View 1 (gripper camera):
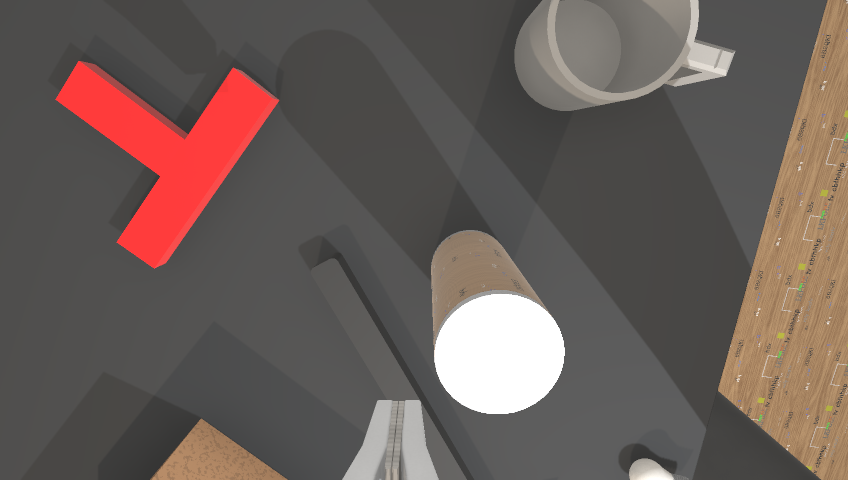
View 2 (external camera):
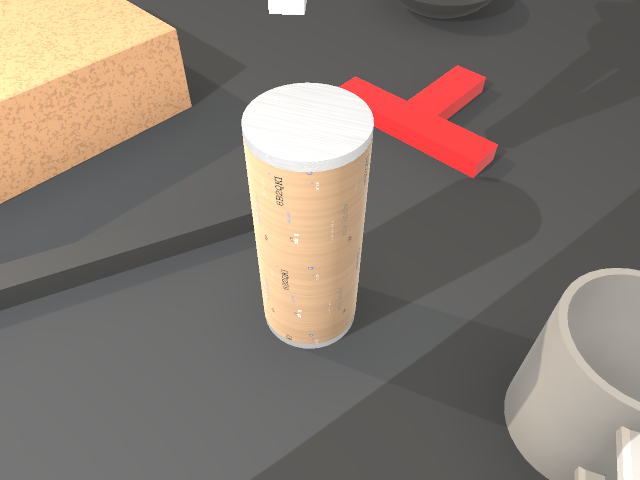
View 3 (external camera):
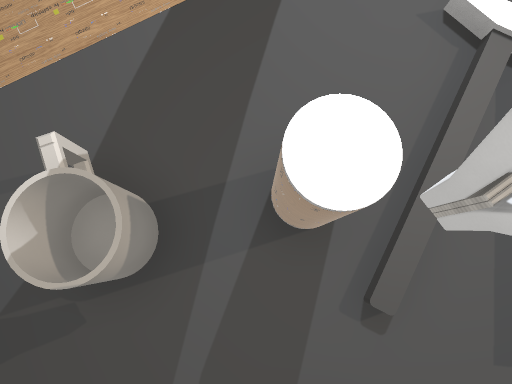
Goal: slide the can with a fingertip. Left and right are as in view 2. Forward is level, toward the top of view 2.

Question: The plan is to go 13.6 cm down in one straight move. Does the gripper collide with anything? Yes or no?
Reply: Yes
